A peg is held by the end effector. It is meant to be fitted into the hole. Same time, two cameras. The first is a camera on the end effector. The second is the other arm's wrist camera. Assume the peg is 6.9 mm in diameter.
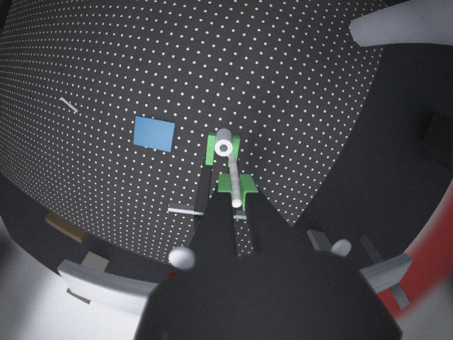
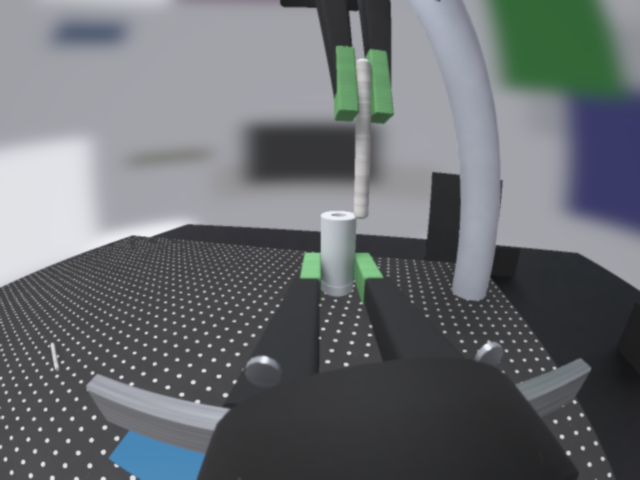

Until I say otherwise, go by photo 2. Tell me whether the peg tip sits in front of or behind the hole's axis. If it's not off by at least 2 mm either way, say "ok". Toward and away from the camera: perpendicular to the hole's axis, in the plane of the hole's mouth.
in front
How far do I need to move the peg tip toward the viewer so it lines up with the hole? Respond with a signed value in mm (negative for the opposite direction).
-7
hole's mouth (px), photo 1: [223, 148]
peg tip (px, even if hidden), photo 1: [232, 156]
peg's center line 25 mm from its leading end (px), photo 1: [233, 168]
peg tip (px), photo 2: [360, 217]
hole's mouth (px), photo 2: [338, 214]
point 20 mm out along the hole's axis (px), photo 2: [339, 175]
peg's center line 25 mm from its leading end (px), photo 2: [362, 164]
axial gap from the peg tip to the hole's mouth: 1 mm
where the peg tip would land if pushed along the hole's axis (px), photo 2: [360, 218]
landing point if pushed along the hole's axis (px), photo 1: [232, 156]
